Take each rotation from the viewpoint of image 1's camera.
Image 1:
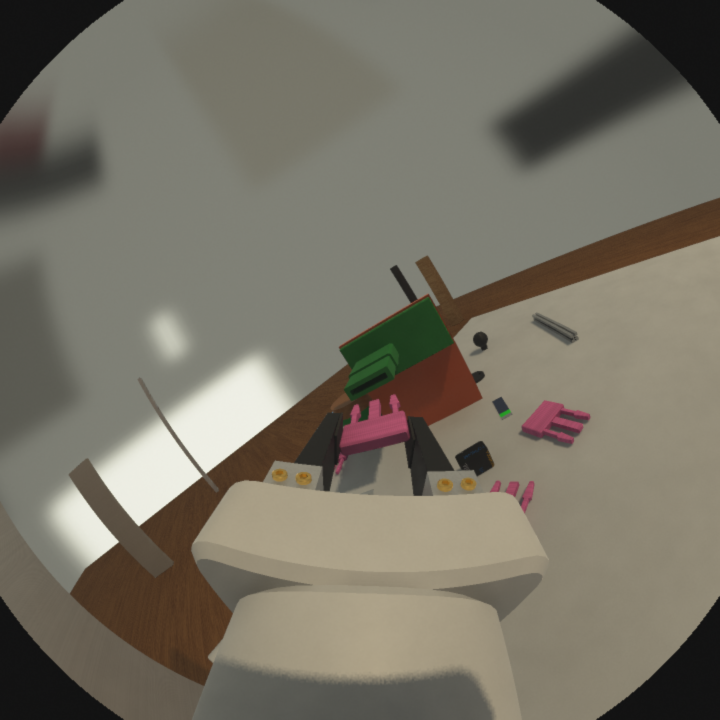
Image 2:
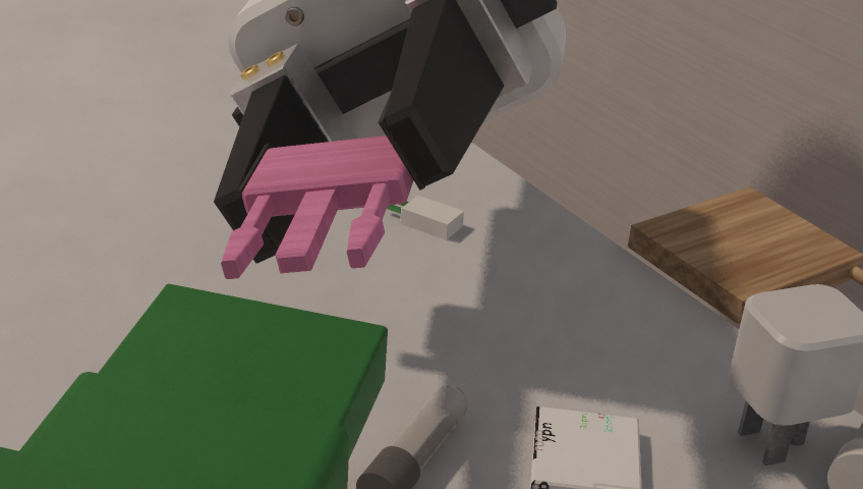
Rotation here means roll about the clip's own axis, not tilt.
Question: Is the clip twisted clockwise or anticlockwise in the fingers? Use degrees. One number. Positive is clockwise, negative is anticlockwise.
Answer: -20
